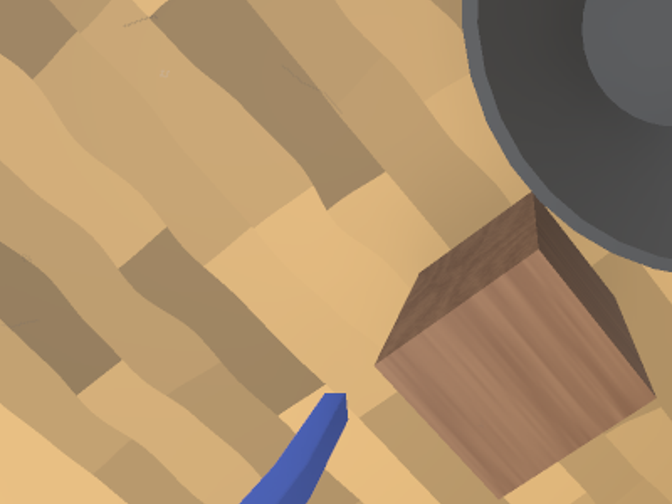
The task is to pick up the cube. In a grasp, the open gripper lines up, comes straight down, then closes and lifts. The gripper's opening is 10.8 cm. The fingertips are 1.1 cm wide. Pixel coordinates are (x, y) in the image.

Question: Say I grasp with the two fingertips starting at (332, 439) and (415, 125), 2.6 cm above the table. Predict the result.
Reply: The fingers miss it, and close on air.
